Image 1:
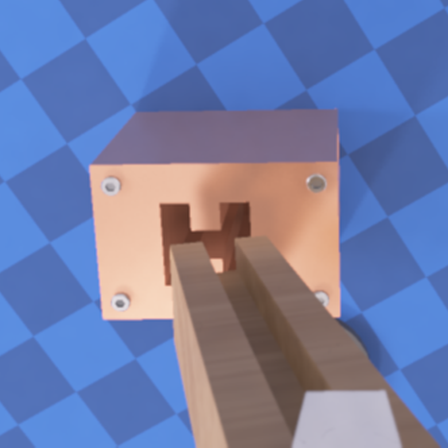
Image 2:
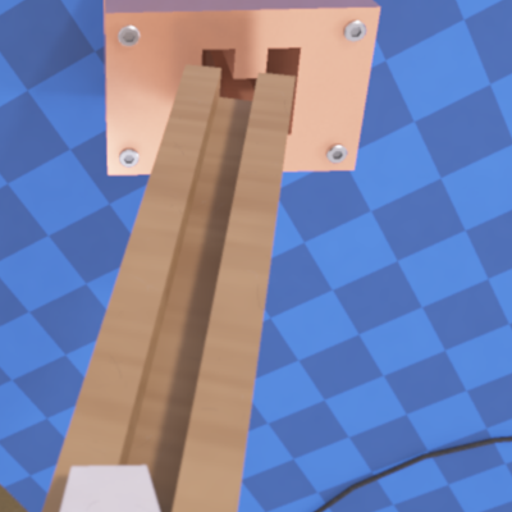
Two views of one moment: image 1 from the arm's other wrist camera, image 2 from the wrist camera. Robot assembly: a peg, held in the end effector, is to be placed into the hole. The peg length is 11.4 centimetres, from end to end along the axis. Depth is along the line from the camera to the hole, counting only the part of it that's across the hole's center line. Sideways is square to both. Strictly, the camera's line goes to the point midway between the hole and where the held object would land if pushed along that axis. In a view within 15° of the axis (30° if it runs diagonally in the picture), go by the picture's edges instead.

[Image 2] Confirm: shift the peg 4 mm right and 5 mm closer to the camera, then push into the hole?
No. That move goes the wrong way. Tilt the peg's back end 19° right and 5° closer to the camera, pivoting on its tip. Move the peg 4 mm right and 5 mm farther from the camera. Then guide it straight in.

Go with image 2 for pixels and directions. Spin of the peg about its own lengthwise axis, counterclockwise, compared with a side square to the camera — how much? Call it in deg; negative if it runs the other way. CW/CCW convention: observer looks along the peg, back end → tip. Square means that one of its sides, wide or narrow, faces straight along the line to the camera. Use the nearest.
6

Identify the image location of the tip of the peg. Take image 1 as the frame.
(220, 288)

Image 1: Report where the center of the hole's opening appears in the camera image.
(206, 244)

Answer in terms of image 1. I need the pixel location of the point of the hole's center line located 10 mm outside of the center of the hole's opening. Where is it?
(200, 261)

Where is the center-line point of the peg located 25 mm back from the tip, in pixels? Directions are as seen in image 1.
(235, 320)

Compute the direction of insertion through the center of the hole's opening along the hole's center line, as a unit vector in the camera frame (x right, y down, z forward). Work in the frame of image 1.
[0.02, -0.22, 0.98]

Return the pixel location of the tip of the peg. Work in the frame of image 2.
(235, 113)

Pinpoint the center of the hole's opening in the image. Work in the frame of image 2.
(248, 93)

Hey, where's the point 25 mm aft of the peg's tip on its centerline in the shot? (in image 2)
(219, 186)

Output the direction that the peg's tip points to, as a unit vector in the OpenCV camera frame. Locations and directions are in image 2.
[0.27, -0.63, 0.73]

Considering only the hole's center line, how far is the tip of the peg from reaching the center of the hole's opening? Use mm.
18 mm

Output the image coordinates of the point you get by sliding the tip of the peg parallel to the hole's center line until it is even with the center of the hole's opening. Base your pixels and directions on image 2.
(224, 82)

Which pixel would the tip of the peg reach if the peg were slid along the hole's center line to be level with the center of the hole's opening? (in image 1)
(230, 255)

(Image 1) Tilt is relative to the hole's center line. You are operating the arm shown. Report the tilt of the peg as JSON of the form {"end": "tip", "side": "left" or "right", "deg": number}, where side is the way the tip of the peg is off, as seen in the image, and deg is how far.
{"end": "tip", "side": "left", "deg": 11}

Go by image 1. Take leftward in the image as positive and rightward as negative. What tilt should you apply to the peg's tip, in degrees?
-11°

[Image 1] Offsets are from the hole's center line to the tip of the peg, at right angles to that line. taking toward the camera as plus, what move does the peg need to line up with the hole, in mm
+1 mm

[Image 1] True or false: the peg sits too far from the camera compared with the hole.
True
